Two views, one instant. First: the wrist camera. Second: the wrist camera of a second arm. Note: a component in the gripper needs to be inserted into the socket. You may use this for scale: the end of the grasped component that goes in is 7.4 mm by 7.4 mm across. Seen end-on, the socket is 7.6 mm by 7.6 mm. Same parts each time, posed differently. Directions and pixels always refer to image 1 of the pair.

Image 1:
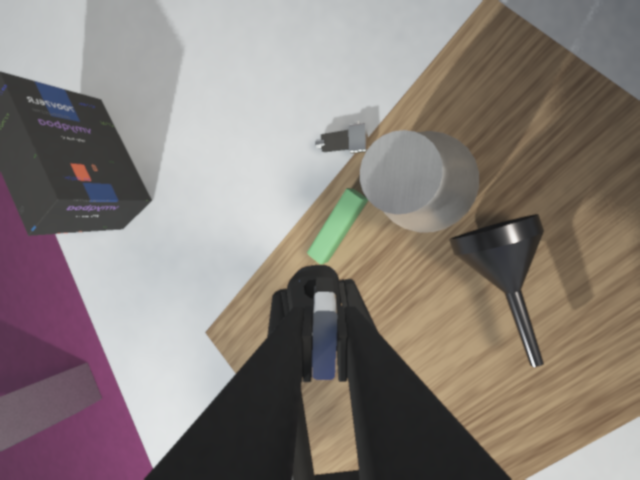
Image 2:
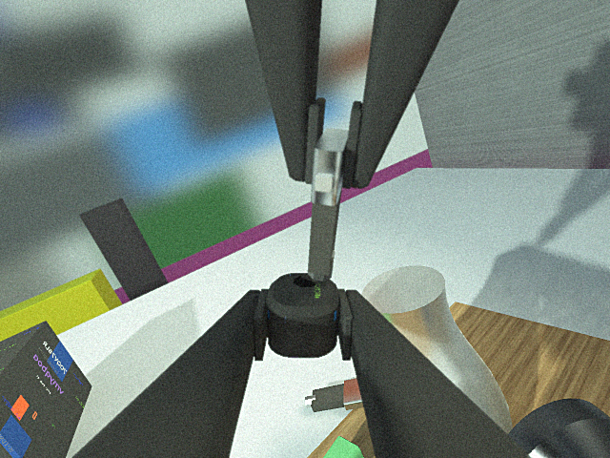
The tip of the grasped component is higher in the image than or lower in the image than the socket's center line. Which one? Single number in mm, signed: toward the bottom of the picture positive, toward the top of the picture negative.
-0.4
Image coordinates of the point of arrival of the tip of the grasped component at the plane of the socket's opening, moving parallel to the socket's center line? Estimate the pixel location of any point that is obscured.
(324, 288)
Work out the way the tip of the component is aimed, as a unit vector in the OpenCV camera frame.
[-0.01, -0.23, 0.97]

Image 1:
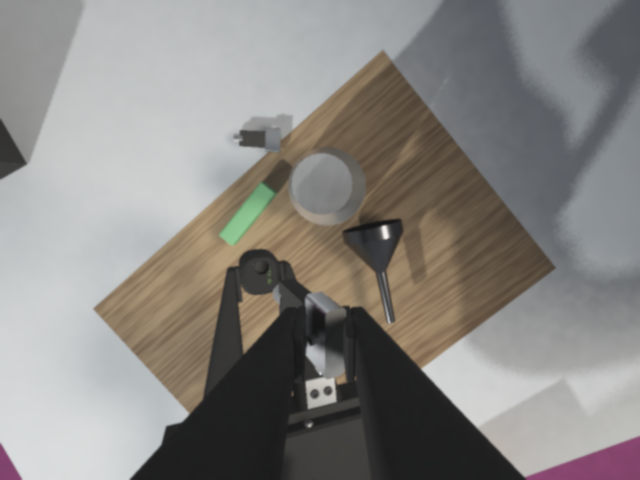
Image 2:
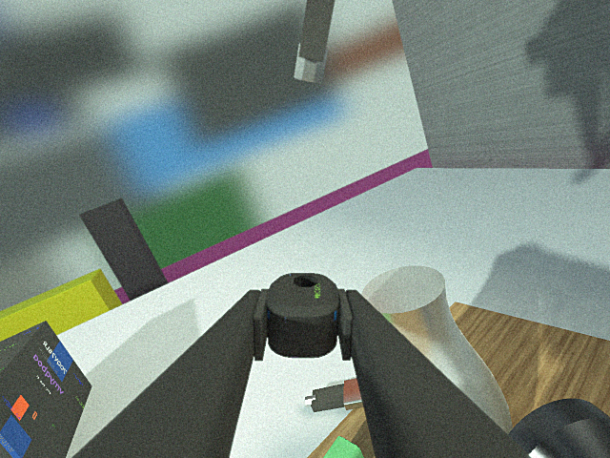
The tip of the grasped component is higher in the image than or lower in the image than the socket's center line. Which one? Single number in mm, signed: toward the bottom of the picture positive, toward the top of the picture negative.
-3.4
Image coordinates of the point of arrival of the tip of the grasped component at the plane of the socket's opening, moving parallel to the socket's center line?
(262, 261)
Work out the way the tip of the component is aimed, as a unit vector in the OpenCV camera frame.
[-0.47, -0.22, 0.85]

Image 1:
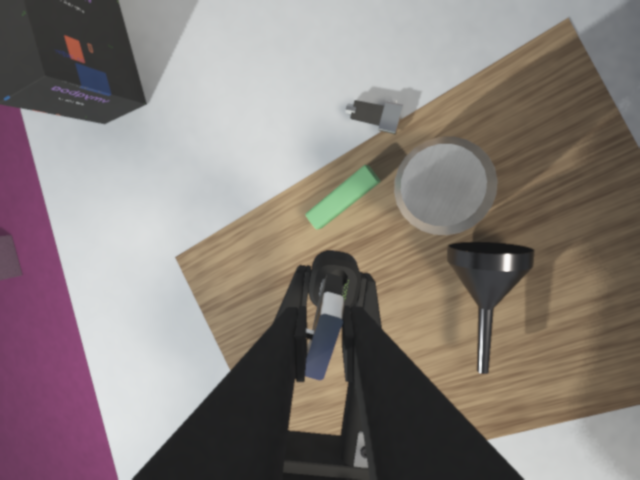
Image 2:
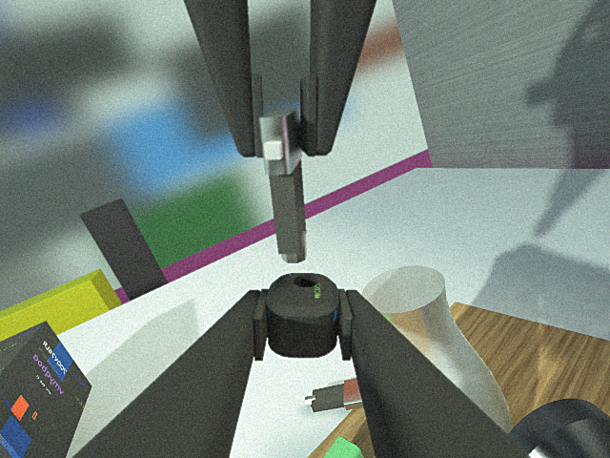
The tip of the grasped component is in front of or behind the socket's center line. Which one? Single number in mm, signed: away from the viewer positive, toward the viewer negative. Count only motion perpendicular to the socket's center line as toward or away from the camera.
-0.5
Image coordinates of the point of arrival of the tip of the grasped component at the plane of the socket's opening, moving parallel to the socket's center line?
(330, 278)
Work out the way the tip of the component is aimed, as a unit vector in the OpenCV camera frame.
[0.07, -0.29, 0.96]

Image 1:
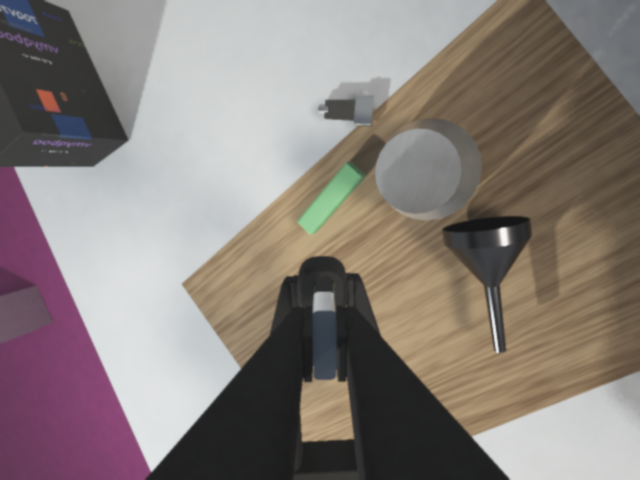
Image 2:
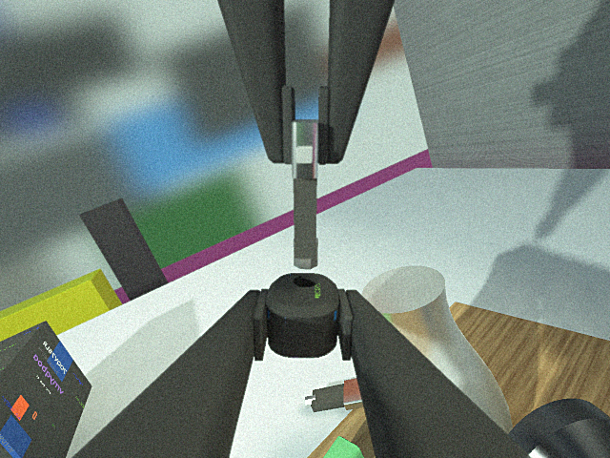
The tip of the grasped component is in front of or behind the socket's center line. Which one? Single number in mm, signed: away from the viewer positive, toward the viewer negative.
0.0
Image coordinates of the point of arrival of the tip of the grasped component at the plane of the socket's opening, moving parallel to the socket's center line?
(323, 284)
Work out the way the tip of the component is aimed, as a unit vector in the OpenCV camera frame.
[-0.01, -0.23, 0.97]

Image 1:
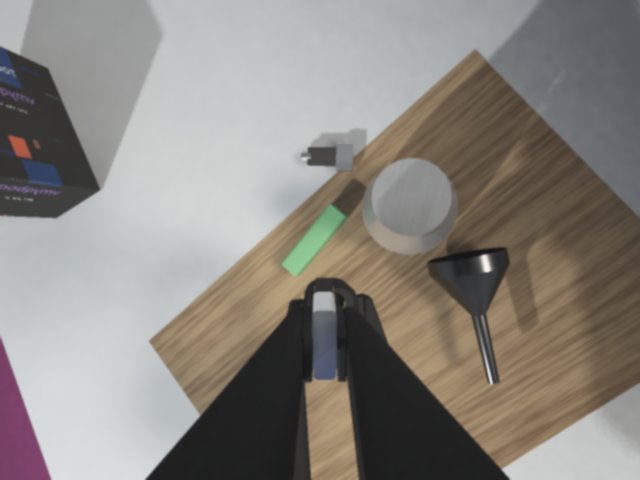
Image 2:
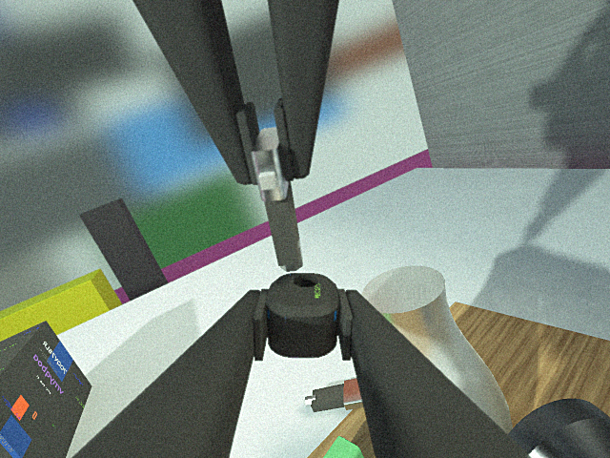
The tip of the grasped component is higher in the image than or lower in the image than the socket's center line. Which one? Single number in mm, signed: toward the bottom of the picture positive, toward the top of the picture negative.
-5.6
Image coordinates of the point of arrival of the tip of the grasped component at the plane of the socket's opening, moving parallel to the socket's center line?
(323, 288)
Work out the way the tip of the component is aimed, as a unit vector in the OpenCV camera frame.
[-0.01, -0.23, 0.97]
